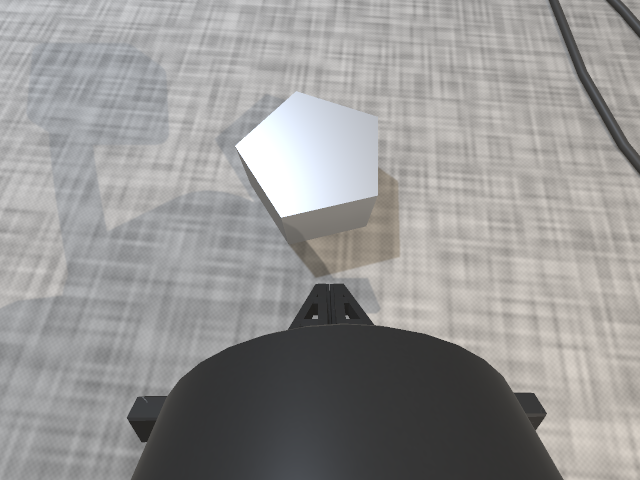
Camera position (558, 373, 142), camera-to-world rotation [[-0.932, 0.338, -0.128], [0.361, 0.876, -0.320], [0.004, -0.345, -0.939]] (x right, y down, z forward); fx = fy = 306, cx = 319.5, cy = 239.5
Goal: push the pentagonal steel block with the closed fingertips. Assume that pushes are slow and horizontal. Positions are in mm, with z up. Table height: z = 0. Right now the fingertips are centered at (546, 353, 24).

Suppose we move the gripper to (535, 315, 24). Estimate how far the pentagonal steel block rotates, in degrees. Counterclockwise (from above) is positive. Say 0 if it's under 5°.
0

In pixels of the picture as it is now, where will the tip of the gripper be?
(320, 197)

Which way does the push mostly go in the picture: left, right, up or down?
up

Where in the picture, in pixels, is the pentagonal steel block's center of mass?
(314, 171)

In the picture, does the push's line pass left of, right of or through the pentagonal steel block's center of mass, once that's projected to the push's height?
Through it

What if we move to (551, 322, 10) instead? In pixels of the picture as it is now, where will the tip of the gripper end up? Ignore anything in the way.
(292, 235)

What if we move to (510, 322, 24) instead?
(379, 193)

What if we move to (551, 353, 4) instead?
(317, 301)
